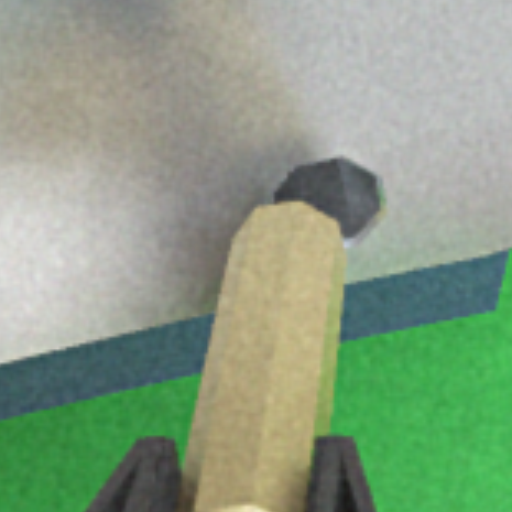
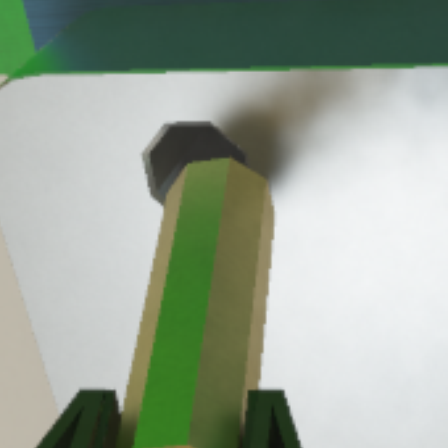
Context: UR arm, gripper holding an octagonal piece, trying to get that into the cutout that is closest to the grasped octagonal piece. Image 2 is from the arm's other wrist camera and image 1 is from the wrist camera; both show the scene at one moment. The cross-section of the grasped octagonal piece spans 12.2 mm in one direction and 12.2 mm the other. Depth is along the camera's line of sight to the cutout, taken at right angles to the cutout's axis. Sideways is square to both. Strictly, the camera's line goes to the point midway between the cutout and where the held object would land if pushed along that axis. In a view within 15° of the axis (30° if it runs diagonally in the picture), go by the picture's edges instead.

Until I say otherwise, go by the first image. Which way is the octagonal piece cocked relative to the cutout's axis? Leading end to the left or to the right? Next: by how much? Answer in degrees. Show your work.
Leading end at (290, 243)
30 mm back along its center line: (262, 417)
If it were straight, that would be at (324, 439)
The difference has a component of 55.5 px to the left
At about 10.17 px/mm, that's 55.5 / 10.17 = 5.5 mm
Its tail end leans asin(5.5 / 30) = 11° that way, so its leading end points to the right
Answer: Right, 11°
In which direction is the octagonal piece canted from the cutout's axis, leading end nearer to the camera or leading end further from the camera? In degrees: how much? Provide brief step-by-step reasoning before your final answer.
Leading end at (290, 243)
30 mm back along its center line: (262, 417)
If it were straight, that would be at (324, 439)
The difference has a component of 27.7 px nearer to the camera
At about 6.7 px/mm, that's 27.7 / 6.7 = 4.1 mm
Its tail end leans asin(4.1 / 30) = 8° that way, so its leading end points further from the camera
Answer: Further, 8°
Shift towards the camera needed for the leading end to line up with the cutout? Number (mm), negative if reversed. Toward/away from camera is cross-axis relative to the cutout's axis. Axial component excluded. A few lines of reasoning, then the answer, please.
The first image: leading end at (290, 243), cutout at (327, 206)
The second image: leading end at (222, 200), cutout at (197, 175)
Let g be the gap along the axis, d the offset away from the first image's camera, and s the offset to the right in the first image
s ≈ -4.9 mm
In the first image it looks 3.4 mm out along the axis: 0.64 g + 0.77 d + 0.02 s = 3.4
In the second image it looks 0.6 mm out along the axis: 0.52 g - 0.65 d + 0.55 s = 0.6
Solving: g = 5.9 mm, d = -0.4 mm
Answer: -0.4
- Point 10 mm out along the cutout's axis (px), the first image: (338, 261)
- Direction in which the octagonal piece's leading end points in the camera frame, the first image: [0.00, -0.73, 0.69]
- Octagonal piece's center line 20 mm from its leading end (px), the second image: (206, 303)
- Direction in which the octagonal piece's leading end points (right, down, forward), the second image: [0.00, -0.73, 0.69]
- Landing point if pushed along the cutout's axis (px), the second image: (235, 179)
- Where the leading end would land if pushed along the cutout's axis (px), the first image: (285, 212)
